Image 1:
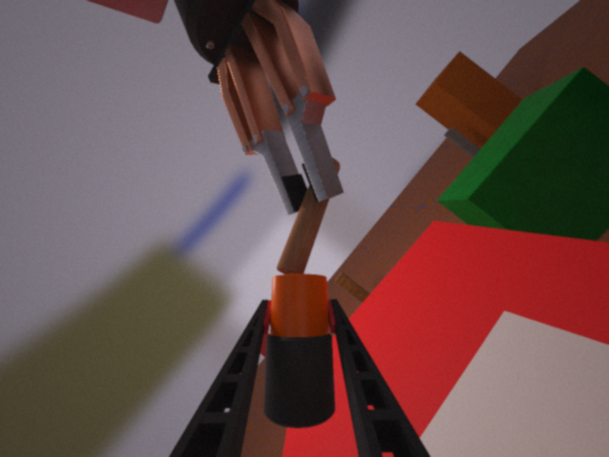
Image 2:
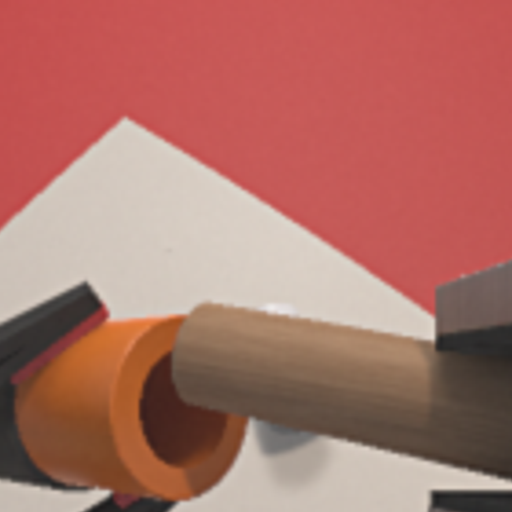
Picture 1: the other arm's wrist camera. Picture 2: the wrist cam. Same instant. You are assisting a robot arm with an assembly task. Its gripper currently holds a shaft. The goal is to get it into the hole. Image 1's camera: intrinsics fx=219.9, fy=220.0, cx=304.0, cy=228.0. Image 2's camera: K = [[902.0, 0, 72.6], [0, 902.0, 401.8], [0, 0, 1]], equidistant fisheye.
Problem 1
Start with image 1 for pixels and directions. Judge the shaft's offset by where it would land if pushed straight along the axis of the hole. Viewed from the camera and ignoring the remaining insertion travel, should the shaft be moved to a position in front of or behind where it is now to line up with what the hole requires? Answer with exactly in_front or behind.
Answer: in_front

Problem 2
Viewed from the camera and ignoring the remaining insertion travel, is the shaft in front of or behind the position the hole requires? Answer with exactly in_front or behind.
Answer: behind

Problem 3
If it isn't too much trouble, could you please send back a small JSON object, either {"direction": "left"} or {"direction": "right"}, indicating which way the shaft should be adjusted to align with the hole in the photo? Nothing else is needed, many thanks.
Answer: {"direction": "right"}

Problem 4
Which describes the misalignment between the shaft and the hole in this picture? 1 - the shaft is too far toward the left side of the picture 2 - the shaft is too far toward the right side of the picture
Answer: 1

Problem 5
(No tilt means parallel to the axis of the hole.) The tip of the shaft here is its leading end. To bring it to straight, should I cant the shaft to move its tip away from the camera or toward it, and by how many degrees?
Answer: Tip away from the camera, 4°

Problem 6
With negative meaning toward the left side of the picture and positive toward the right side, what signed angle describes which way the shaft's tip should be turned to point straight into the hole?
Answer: +20°
